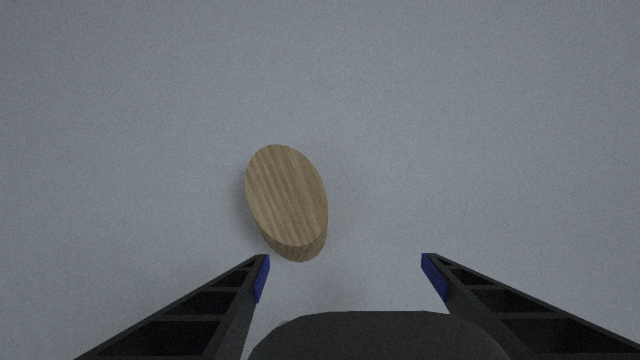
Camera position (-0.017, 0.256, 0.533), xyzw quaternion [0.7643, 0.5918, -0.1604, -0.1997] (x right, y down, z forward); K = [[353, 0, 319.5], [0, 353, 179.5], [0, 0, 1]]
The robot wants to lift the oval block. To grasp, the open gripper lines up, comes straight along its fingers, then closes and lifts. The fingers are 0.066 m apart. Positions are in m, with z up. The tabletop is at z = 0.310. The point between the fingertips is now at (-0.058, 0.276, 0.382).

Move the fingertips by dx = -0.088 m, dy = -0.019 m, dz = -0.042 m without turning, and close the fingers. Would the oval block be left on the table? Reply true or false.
true

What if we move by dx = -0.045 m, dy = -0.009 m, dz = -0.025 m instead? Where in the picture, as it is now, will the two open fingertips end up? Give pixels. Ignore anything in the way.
(245, 201) and (364, 200)

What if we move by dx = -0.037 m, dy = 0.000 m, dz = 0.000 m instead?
(256, 190) and (391, 188)

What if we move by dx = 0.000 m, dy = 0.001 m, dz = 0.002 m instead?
(272, 259) and (425, 257)

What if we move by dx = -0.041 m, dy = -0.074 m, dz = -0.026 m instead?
(126, 236) and (249, 235)
